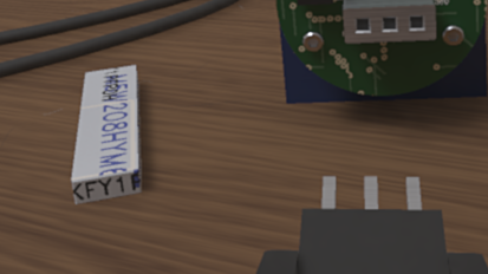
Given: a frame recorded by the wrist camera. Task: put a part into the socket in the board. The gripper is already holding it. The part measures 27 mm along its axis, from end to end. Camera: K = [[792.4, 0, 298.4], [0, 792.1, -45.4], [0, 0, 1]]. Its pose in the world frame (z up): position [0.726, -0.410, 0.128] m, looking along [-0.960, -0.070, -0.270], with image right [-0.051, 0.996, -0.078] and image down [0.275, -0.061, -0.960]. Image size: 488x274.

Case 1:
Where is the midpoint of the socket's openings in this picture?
(389, 24)

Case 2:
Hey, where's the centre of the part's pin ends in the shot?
(370, 181)

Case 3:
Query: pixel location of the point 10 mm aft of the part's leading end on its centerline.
(371, 222)

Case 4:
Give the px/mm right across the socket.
3.4

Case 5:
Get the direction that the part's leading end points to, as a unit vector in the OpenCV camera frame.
[0.06, -0.51, 0.86]

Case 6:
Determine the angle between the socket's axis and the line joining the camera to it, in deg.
21°

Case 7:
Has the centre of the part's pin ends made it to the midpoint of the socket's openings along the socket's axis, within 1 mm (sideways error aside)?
no

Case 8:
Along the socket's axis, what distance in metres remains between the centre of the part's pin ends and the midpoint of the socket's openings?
0.0851 m

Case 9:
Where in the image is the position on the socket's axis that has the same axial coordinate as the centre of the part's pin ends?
(403, 182)

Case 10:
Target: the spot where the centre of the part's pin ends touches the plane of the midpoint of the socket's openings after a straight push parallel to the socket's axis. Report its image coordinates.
(368, 23)

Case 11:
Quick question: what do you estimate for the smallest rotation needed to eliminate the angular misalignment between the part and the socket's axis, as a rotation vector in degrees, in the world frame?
[0, -15, 1]

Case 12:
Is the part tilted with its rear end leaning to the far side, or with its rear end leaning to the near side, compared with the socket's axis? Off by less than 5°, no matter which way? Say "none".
far side

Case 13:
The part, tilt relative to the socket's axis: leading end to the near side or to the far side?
near side

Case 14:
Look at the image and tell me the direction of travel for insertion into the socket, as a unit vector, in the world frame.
[-1.00, 0.03, 0.00]

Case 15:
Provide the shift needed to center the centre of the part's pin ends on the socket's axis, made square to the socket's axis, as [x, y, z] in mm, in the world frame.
[0.2, 6.3, -0.4]

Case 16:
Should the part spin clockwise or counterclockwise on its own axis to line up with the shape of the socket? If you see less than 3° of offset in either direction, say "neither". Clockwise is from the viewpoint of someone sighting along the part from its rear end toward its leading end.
neither

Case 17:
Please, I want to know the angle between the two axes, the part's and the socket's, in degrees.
15°
